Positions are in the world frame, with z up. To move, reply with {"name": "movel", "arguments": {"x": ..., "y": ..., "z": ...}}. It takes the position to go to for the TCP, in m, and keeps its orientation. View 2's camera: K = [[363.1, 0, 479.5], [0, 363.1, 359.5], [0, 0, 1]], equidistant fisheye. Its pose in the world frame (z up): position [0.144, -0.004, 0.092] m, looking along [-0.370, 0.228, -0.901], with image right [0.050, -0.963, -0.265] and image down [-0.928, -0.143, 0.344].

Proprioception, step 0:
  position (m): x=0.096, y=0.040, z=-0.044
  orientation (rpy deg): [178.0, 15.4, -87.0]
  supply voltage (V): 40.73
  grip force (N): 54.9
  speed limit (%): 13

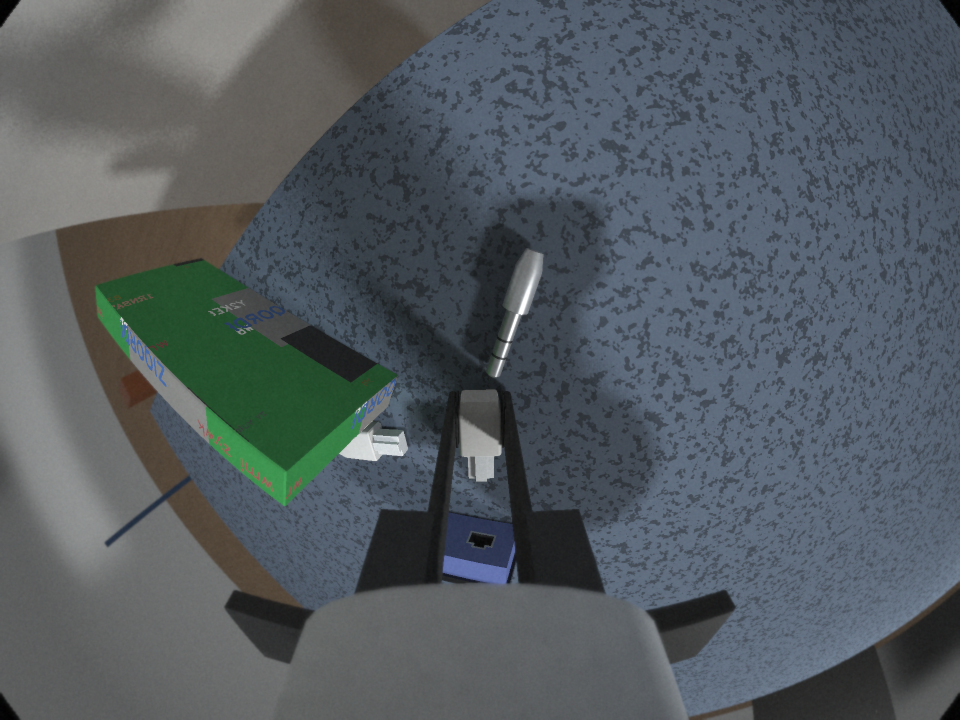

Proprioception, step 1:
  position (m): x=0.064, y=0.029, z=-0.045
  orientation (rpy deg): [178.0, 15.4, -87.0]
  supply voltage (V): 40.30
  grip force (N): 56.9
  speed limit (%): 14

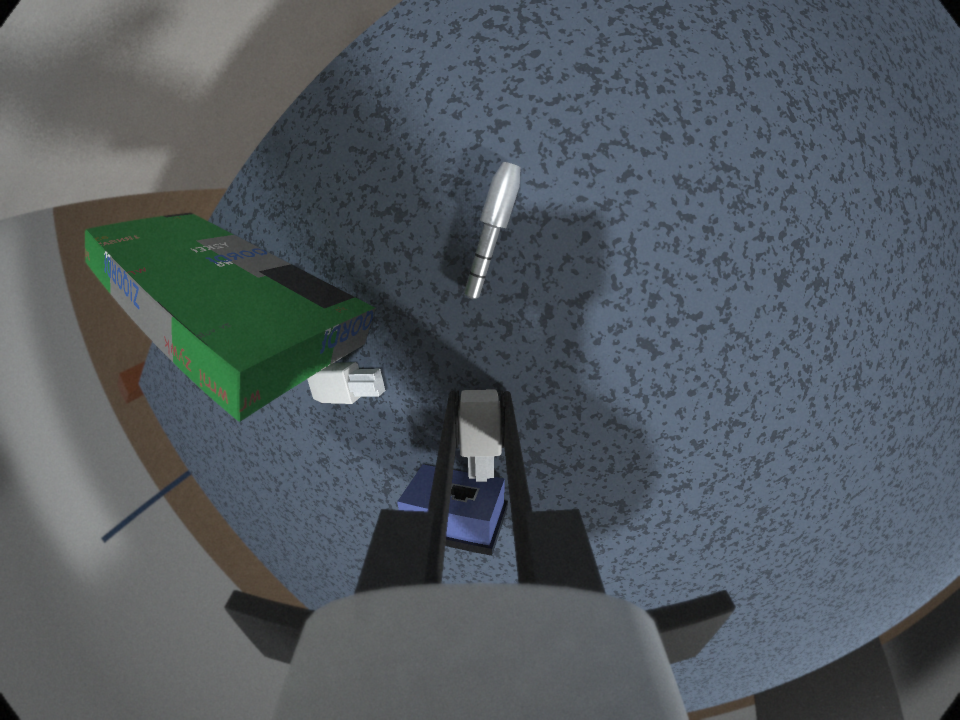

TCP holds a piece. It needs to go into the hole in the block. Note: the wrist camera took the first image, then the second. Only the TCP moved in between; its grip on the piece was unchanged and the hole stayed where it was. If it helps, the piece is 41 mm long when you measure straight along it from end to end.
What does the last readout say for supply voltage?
40.30 V
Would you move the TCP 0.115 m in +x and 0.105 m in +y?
{"name": "movel", "arguments": {"x": 0.179, "y": 0.134, "z": -0.045}}
